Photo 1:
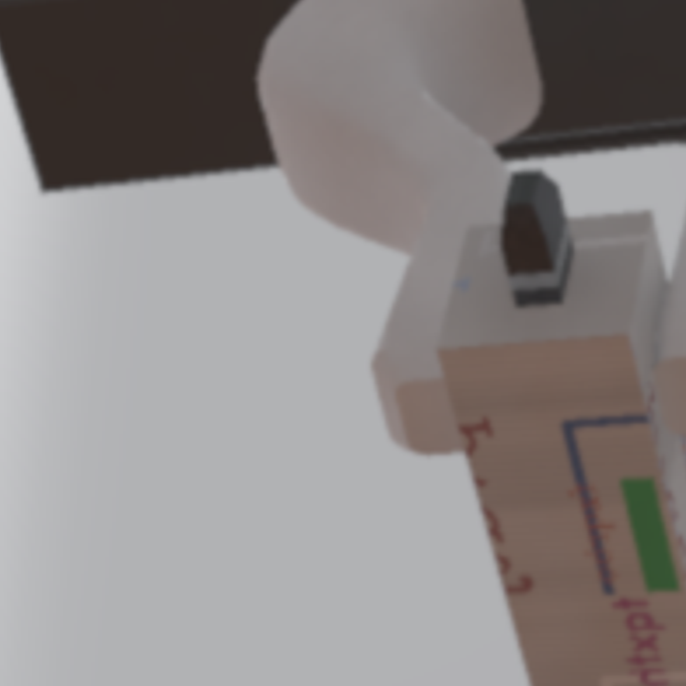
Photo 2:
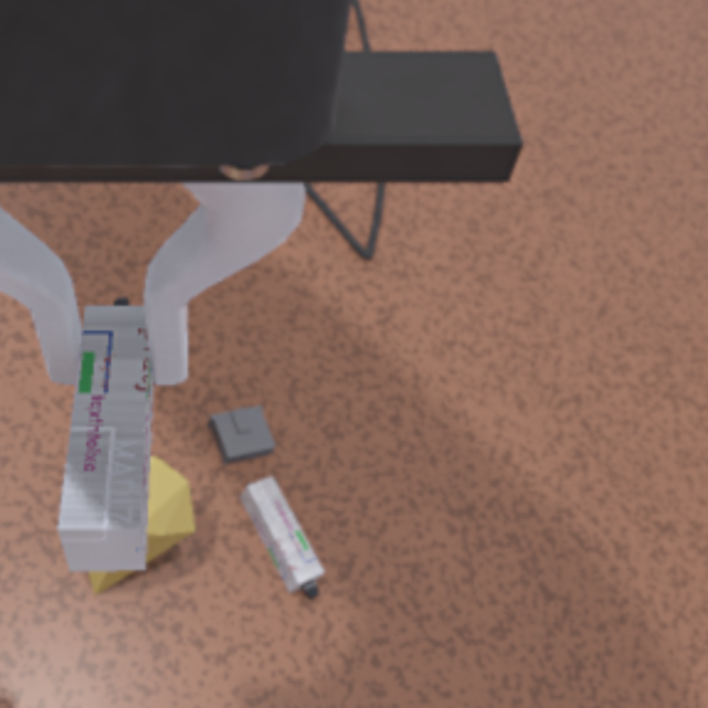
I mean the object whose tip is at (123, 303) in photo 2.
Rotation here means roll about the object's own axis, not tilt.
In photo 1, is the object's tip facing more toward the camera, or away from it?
Toward
